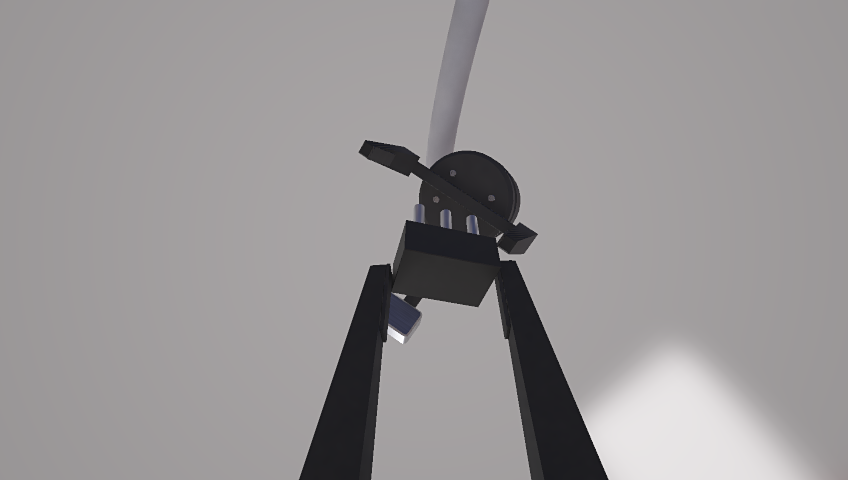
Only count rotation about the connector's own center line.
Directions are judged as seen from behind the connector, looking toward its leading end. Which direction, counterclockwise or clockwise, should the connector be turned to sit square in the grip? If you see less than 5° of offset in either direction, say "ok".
counterclockwise

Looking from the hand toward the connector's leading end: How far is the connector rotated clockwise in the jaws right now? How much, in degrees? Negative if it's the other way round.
18

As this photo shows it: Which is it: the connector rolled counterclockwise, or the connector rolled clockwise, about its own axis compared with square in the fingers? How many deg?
18° clockwise
